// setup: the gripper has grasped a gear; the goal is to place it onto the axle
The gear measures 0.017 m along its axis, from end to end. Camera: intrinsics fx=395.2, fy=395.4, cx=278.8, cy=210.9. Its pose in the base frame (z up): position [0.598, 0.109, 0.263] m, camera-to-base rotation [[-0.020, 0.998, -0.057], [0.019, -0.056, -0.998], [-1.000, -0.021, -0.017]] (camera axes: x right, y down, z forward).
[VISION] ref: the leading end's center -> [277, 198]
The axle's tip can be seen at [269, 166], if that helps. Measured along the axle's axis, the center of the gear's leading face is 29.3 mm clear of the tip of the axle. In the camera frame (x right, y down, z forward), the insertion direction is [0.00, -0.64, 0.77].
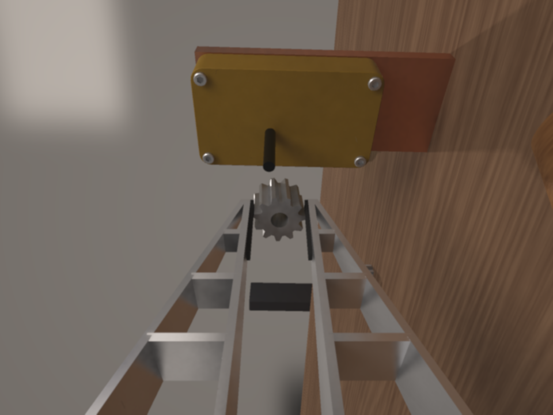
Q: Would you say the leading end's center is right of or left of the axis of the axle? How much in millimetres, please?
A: 4.4 mm right
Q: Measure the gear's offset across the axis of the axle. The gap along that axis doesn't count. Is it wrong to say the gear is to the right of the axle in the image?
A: No
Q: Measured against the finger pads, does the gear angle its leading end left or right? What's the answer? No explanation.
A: Left
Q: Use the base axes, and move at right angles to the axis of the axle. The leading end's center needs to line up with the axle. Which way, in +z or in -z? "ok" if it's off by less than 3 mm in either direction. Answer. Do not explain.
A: +z
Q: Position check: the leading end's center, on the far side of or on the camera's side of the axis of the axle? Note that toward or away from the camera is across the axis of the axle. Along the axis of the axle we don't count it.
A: Camera's side
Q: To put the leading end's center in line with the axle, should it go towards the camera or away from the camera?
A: Away
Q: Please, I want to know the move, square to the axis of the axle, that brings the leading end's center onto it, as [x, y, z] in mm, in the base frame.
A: [2.2, -2.0, 4.4]
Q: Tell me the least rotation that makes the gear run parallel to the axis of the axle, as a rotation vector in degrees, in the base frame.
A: [2, -2, -8]
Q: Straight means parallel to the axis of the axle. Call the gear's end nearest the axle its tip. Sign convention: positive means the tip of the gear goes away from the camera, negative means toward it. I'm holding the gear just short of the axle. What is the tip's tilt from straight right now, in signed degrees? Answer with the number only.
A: 7.6
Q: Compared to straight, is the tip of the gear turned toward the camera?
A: No
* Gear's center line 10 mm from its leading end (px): [278, 211]
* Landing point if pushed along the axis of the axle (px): [278, 161]
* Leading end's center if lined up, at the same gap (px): [267, 203]
